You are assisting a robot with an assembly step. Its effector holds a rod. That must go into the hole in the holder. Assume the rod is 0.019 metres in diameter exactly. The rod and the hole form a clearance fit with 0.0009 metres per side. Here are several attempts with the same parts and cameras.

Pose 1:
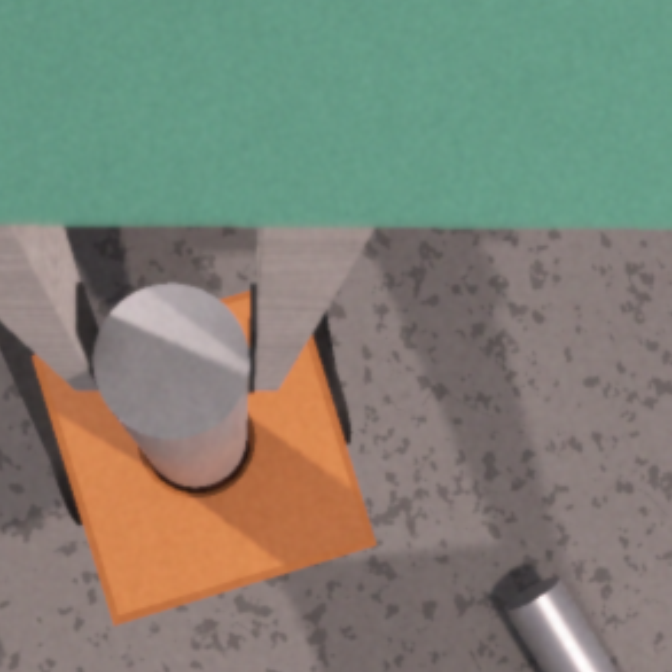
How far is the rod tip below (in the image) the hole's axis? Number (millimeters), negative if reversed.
0.0
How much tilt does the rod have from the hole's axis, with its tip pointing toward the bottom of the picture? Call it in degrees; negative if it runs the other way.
0
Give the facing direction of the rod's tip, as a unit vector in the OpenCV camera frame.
[-0.02, 0.02, 1.00]

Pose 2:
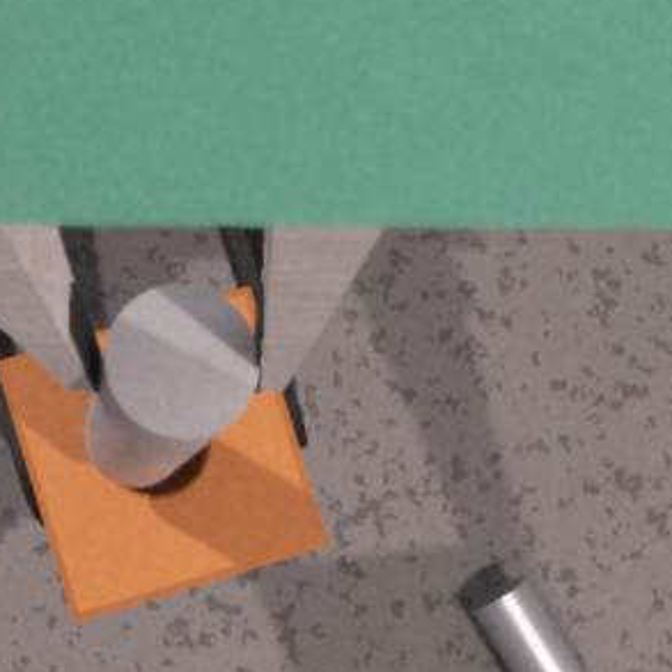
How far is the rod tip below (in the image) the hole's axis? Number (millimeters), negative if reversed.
0.4
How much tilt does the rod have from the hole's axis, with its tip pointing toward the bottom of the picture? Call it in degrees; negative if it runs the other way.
0
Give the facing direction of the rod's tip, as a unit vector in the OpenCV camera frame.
[-0.19, 0.02, 0.98]

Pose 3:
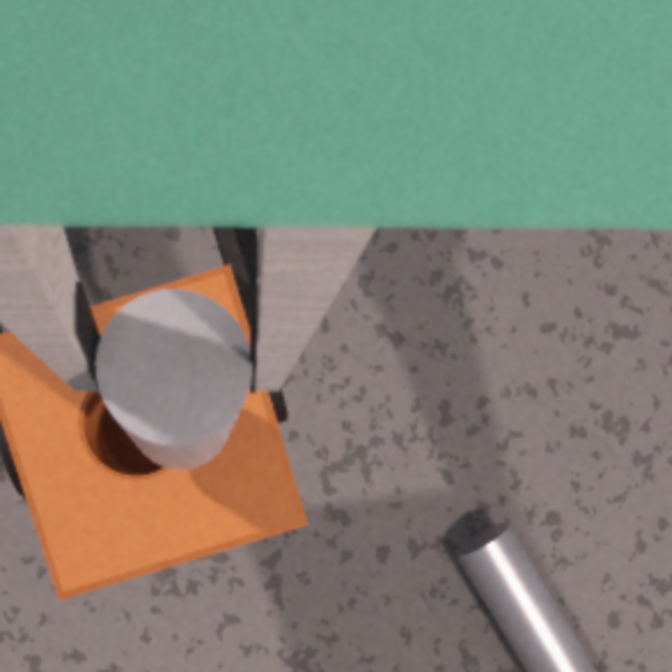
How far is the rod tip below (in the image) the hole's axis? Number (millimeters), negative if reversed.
-0.4
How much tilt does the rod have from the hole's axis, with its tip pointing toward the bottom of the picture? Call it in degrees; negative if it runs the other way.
3
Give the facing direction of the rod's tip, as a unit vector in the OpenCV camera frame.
[-0.06, -0.03, 1.00]

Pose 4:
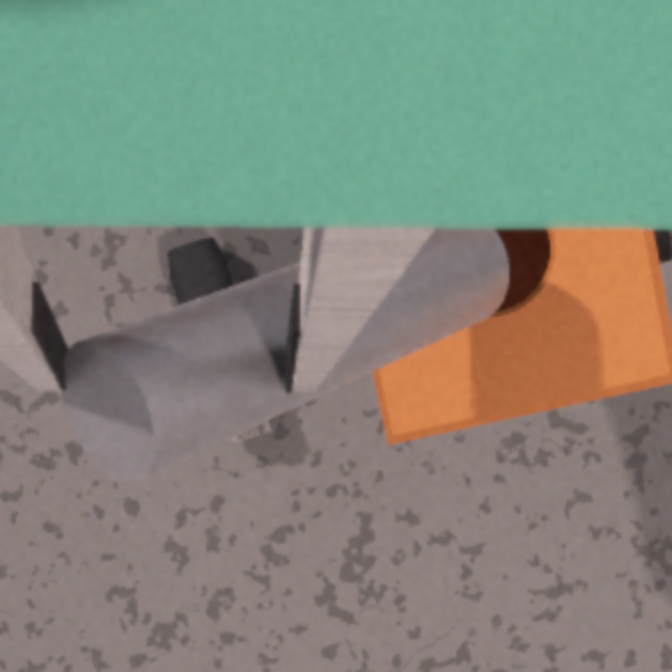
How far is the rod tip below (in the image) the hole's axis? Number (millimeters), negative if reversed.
3.6
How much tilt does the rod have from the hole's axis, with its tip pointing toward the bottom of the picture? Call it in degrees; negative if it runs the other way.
-17
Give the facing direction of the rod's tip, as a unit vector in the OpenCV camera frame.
[0.71, -0.40, 0.58]

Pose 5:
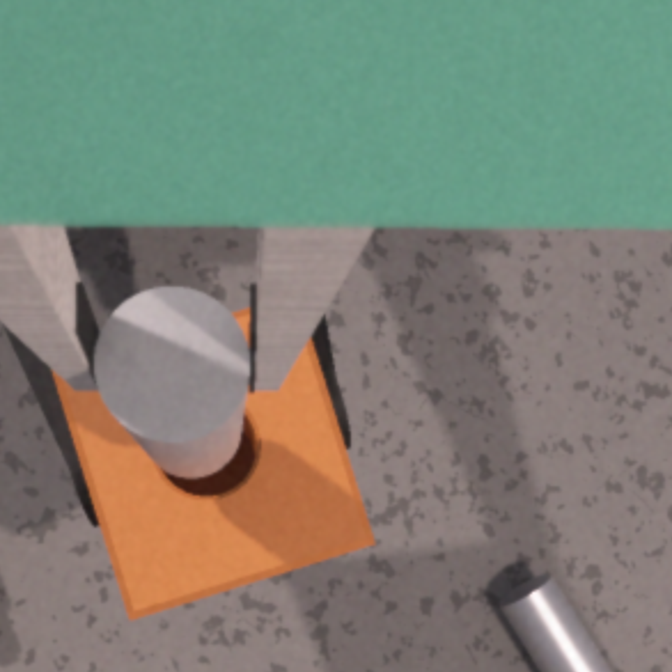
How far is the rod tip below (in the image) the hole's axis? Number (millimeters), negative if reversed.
-1.2
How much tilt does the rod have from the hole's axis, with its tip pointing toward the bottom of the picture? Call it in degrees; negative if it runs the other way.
-2
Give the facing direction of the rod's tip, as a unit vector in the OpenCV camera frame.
[-0.04, -0.01, 1.00]

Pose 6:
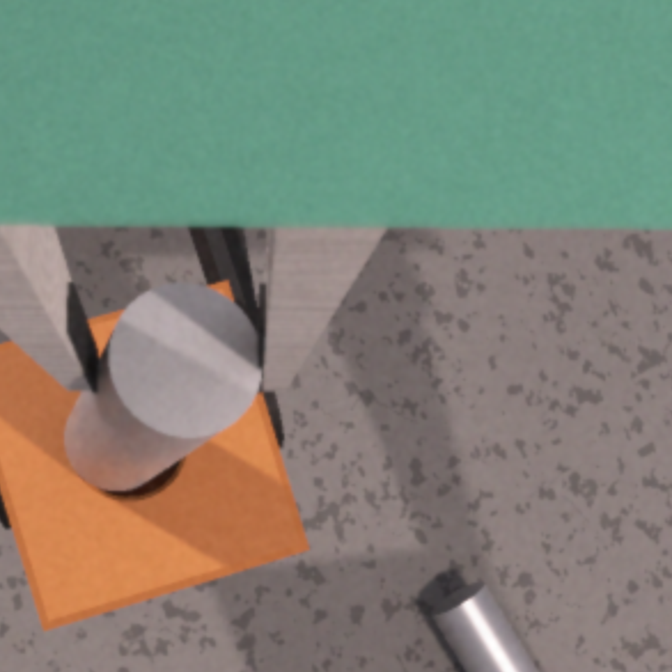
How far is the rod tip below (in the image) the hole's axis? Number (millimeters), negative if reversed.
0.1
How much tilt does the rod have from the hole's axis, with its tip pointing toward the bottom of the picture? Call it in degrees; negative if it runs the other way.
1
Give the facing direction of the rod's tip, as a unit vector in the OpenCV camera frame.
[-0.25, 0.03, 0.97]

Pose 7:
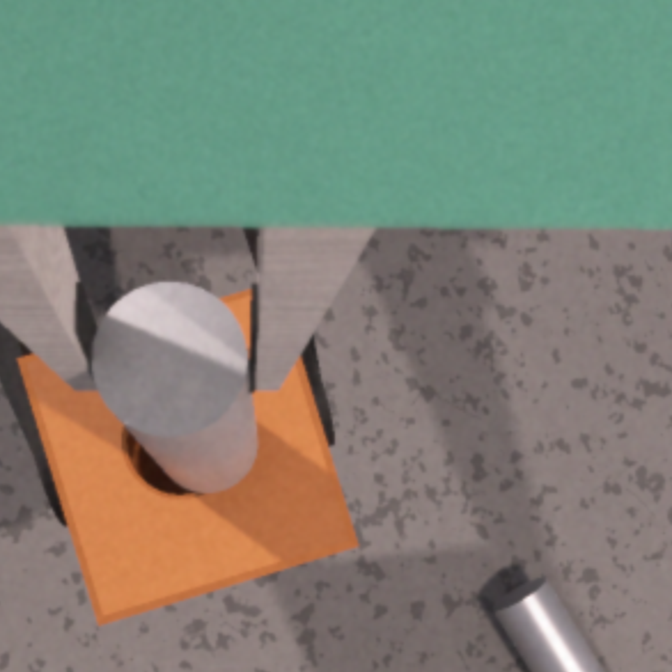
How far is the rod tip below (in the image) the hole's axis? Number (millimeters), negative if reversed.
1.0
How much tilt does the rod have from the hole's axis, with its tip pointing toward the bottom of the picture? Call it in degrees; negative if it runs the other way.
1
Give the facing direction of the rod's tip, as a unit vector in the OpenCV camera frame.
[0.01, 0.04, 1.00]

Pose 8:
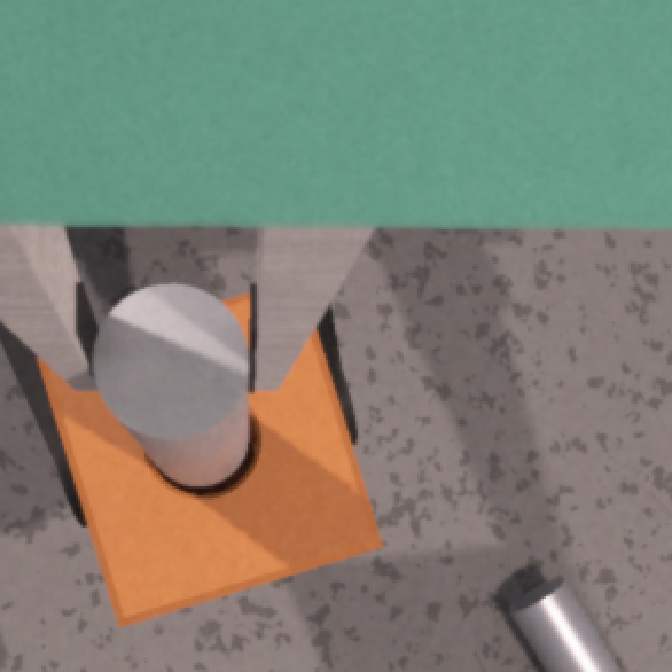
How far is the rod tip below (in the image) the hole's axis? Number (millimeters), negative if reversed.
-0.4
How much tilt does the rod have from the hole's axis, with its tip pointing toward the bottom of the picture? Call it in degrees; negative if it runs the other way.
0
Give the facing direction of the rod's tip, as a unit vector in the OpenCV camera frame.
[-0.02, 0.02, 1.00]
